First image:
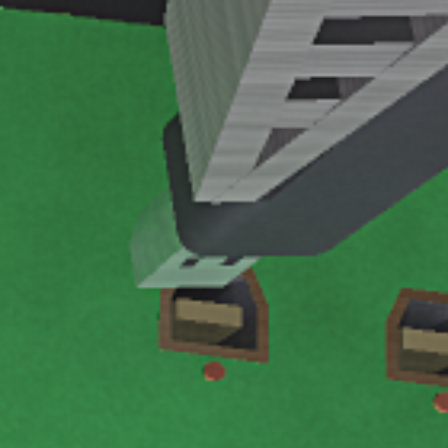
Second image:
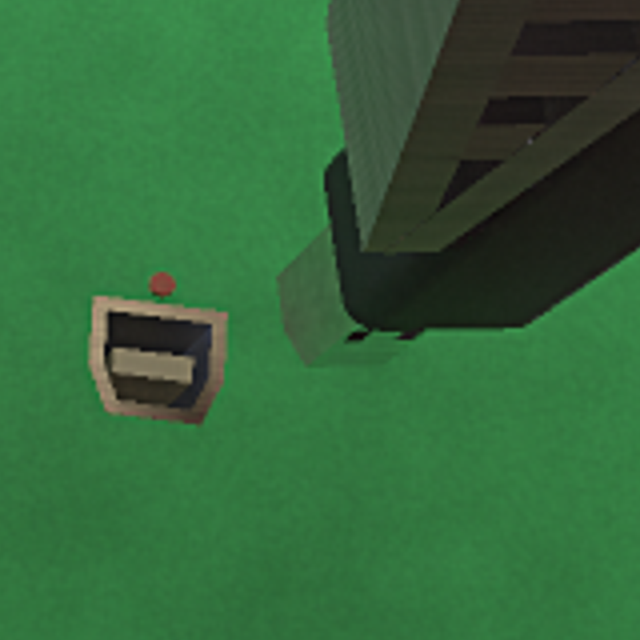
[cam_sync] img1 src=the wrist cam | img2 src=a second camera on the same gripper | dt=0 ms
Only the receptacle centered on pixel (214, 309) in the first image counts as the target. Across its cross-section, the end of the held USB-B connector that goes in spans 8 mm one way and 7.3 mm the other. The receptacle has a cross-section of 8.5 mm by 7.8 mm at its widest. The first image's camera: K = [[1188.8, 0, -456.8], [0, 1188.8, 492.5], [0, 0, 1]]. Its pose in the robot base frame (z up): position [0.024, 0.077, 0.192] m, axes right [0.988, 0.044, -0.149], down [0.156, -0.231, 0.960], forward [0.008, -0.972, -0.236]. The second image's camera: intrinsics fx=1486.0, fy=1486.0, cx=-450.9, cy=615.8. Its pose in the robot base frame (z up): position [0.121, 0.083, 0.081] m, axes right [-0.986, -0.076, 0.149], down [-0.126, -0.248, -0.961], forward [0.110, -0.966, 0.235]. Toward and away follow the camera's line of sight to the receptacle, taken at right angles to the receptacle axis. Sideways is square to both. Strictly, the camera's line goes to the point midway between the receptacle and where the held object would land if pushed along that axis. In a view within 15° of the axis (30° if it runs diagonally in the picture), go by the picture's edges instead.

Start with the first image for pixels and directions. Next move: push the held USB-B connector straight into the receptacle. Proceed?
Not yet. Twist the held USB-B connector 10 deg clockwise, as seen from its rear end. Move the held USB-B connector 6.7 mm down in the image and 6.2 mm away from the camera. Then slide it straight in.
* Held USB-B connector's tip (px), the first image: (172, 251)
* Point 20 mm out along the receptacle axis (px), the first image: (340, 216)
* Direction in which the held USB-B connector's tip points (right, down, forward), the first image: [0.02, 0.24, 0.97]
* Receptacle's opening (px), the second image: (156, 361)
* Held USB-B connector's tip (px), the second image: (335, 321)
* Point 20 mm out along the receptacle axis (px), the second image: (269, 241)
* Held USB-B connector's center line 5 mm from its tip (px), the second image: (371, 291)
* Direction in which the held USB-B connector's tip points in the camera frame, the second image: [0.01, 0.24, 0.97]
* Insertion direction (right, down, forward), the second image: [0.01, 0.24, 0.97]
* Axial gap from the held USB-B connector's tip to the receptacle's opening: 10.3 mm
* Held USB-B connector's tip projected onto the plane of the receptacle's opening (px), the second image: (271, 377)
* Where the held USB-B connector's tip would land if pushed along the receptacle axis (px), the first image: (121, 296)
